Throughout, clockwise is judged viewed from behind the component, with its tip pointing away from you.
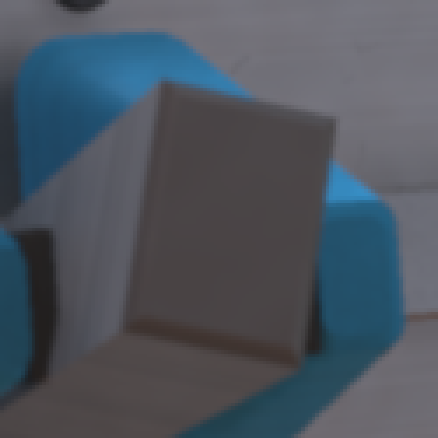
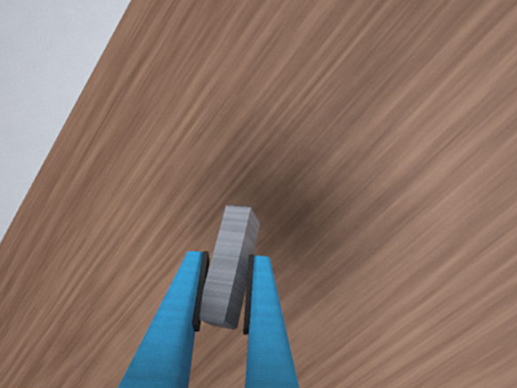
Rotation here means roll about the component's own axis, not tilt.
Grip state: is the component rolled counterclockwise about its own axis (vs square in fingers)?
Yes

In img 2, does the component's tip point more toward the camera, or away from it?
Away

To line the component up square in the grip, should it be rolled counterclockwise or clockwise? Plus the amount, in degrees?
Clockwise, 18.1°
